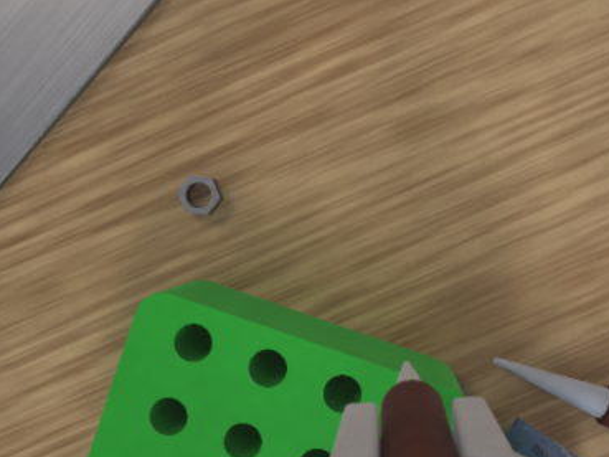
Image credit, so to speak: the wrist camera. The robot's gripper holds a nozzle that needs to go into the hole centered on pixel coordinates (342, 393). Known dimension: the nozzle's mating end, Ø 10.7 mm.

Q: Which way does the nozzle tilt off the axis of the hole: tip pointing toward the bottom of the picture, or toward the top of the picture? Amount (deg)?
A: 3 deg up

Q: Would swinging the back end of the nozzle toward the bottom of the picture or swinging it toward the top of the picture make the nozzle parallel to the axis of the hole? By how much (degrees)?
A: 3 deg up

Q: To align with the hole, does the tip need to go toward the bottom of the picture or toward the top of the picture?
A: down

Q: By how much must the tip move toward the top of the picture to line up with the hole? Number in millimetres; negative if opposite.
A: -9.5

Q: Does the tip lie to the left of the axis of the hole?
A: no

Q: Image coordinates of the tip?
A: x=406, y=365

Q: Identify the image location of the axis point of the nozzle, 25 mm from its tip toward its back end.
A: x=409, y=390

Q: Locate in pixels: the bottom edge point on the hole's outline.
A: x=342, y=413

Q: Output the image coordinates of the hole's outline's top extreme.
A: x=342, y=374

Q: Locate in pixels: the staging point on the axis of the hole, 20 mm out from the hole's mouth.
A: x=338, y=412

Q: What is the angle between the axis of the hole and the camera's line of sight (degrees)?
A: 14

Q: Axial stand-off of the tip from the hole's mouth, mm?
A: Can't tell exactly when looking along the axis: roughly 0 to 10 mm. A look from the side would help.

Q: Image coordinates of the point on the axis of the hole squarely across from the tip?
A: x=341, y=398

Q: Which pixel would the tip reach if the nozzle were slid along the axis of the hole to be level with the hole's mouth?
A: x=405, y=361

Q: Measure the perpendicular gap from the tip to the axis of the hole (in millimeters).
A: 20.5
